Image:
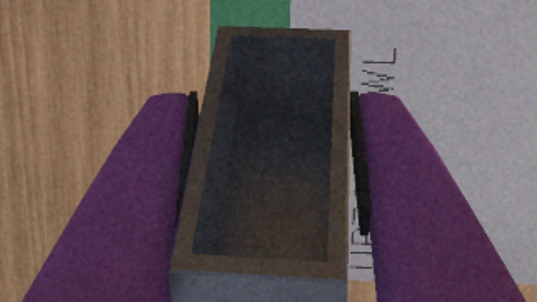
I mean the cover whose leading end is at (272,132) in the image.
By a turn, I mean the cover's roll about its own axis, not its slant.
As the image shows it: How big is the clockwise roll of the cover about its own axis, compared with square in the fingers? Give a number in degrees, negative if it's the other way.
+5
